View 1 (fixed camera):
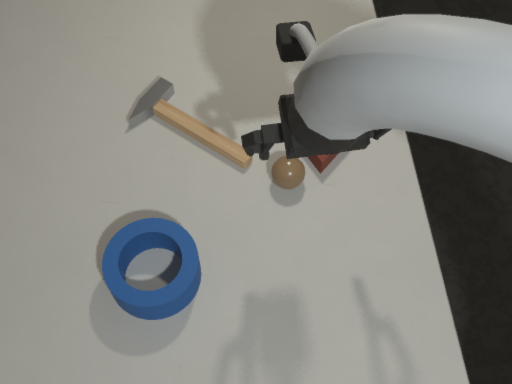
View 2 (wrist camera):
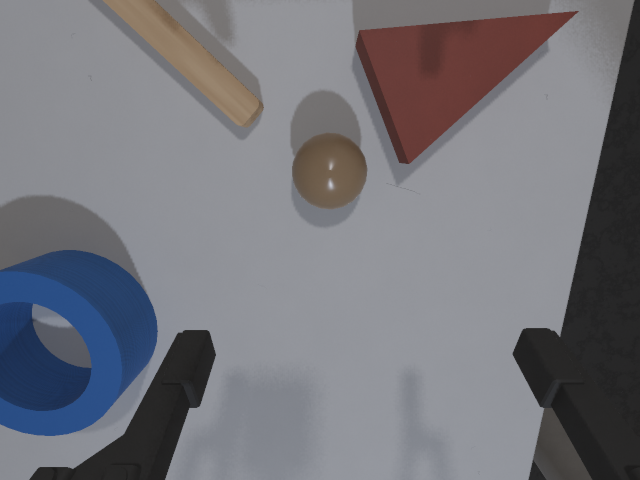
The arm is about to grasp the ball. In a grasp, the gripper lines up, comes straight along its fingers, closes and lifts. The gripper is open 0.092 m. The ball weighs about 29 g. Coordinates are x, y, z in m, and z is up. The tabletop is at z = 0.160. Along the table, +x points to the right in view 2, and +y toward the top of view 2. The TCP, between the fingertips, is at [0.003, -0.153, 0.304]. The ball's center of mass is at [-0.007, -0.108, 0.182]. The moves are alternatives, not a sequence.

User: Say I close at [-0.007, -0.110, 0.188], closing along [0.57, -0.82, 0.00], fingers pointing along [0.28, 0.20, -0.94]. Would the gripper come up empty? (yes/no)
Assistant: no

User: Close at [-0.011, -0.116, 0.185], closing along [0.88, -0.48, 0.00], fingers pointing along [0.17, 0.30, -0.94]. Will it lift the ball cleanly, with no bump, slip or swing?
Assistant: Yes.

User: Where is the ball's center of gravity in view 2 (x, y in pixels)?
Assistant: [329, 171]

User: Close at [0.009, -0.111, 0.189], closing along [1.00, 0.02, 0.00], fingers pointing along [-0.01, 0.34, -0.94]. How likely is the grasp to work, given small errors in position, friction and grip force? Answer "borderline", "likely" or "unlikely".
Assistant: borderline

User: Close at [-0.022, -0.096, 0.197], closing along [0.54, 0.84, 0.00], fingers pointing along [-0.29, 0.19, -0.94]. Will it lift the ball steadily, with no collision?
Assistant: No.

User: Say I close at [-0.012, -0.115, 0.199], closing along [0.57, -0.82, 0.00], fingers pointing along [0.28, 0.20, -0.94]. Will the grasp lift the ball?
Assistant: No.
